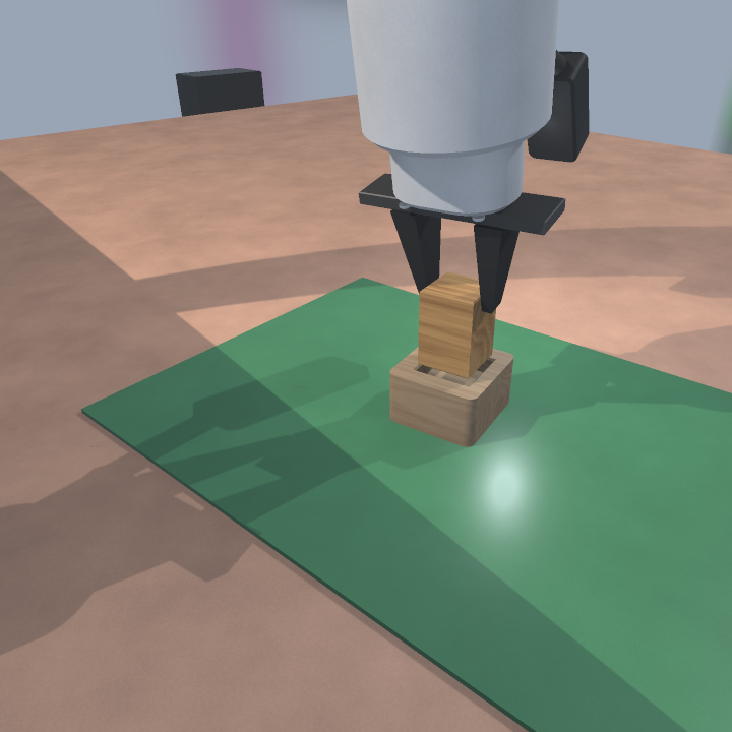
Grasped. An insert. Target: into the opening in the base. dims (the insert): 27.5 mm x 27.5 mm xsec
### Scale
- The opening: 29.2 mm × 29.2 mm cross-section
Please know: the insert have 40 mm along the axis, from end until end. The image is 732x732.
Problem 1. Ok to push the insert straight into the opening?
Yes. It's lined up and straight, so slide it straight in.
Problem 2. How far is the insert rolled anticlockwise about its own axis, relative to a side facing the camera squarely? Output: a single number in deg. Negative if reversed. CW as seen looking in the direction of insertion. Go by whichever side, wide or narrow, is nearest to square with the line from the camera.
-25
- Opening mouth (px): (454, 364)
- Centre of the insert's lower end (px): (455, 360)
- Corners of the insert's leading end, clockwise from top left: (419, 364), (444, 343), (490, 355), (467, 378)
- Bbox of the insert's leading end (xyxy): [419, 343, 490, 378]
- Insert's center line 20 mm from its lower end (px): (457, 324)
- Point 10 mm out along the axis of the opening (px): (455, 347)
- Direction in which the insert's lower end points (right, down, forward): [0.02, 0.86, 0.51]
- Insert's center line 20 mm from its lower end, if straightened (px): (457, 324)
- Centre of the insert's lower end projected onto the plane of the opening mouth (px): (455, 364)
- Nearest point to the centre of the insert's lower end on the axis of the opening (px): (455, 360)
